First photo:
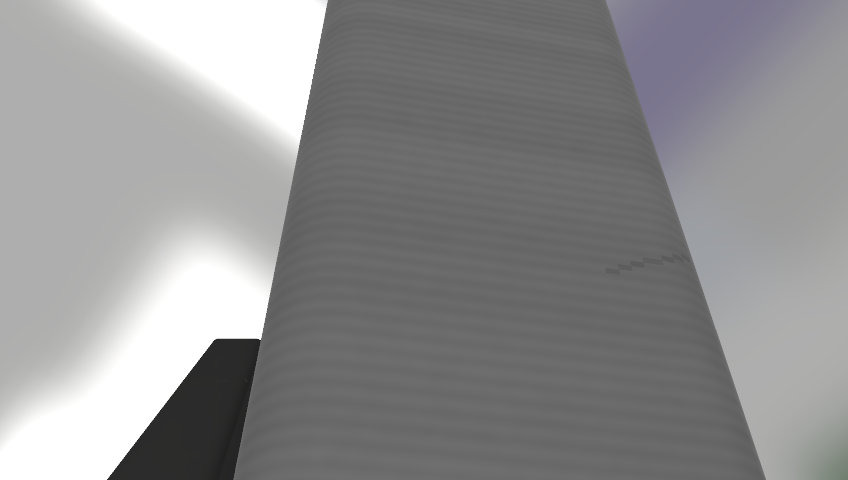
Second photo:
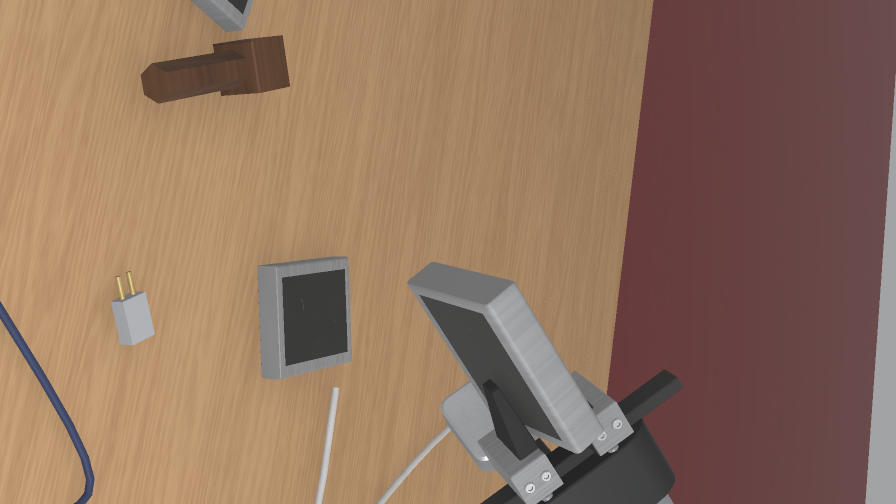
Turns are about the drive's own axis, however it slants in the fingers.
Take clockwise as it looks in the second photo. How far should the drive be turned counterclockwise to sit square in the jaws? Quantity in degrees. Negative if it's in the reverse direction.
-11.5
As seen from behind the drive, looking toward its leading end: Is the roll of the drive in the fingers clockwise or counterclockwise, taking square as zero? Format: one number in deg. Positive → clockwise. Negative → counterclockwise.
11.5
